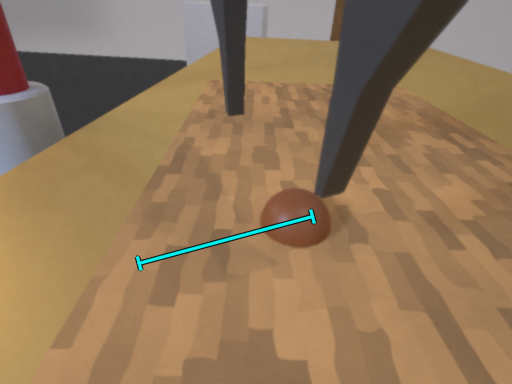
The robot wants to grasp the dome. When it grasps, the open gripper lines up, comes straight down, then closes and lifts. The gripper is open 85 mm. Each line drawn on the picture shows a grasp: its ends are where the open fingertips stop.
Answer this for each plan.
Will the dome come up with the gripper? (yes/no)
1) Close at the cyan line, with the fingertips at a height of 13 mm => no
